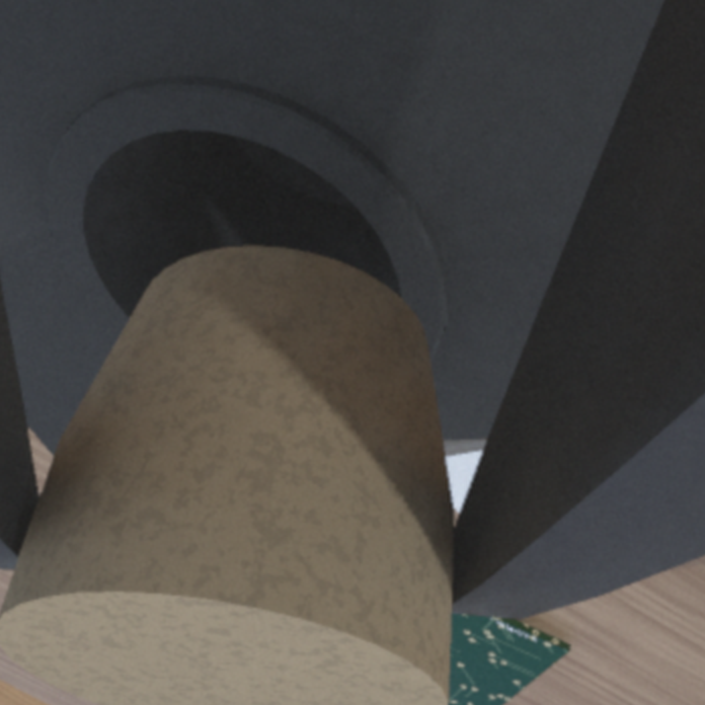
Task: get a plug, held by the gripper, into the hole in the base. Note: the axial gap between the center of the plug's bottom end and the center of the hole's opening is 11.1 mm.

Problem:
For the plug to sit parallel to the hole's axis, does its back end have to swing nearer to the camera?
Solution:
Yes
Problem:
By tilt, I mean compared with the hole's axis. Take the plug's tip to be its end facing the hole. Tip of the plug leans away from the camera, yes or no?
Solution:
No
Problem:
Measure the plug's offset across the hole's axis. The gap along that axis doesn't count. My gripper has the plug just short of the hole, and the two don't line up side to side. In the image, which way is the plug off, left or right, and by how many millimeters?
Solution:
Right, 6 mm
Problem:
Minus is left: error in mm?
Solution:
6 mm
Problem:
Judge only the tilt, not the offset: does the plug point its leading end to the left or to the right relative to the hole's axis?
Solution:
Left
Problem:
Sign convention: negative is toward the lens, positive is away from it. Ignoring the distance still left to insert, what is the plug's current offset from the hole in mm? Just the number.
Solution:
-8
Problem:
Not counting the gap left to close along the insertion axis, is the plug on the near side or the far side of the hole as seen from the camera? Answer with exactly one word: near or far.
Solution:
near
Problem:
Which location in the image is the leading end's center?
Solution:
(283, 340)
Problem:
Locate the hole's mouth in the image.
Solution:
(238, 276)
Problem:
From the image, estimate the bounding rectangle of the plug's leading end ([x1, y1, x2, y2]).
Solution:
[141, 246, 427, 414]
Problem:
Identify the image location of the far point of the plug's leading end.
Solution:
(244, 404)
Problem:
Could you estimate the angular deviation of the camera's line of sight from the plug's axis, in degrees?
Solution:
57
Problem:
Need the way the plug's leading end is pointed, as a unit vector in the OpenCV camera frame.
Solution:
[0.15, -0.90, 0.40]
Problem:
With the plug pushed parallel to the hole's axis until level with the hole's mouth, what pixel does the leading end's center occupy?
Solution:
(322, 257)
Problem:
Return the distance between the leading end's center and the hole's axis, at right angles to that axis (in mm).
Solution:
10
